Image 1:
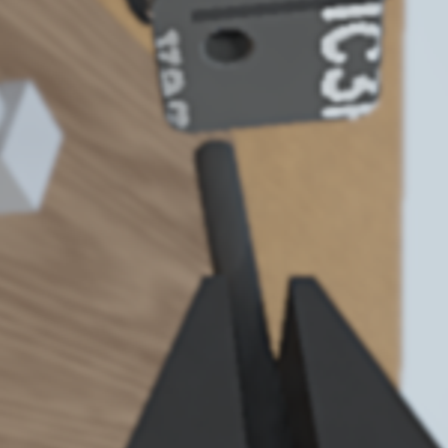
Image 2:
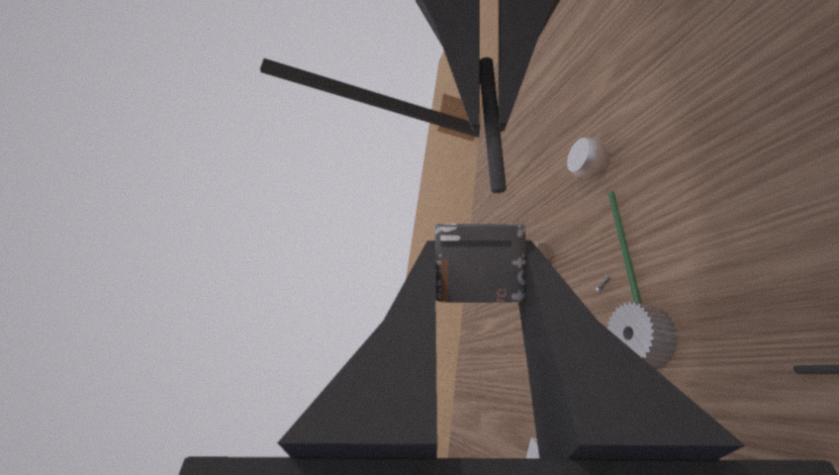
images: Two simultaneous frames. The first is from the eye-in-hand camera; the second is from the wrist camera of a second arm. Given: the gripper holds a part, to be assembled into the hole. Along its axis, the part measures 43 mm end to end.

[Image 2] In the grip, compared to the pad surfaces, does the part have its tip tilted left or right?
right
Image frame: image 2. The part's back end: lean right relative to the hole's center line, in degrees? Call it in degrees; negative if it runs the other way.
-6
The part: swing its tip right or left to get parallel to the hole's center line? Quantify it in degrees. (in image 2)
left, 6 deg
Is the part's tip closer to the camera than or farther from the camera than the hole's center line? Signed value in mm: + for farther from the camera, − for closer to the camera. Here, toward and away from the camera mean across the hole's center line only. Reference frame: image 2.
6
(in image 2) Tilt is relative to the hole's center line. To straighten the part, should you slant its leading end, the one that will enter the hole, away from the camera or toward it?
away
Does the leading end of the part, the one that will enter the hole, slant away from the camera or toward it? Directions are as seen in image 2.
toward
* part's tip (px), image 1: (212, 147)
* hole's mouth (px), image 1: (227, 48)
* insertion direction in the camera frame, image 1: [-0.02, -0.78, 0.62]
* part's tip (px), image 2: (498, 192)
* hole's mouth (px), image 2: (493, 224)
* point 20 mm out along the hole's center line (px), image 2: (493, 156)
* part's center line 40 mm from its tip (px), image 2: (486, 68)
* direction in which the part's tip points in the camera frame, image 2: [0.08, 0.99, -0.09]
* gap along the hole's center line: 10 mm
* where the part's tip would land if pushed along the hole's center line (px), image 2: (498, 223)
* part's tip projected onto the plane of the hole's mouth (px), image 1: (208, 85)
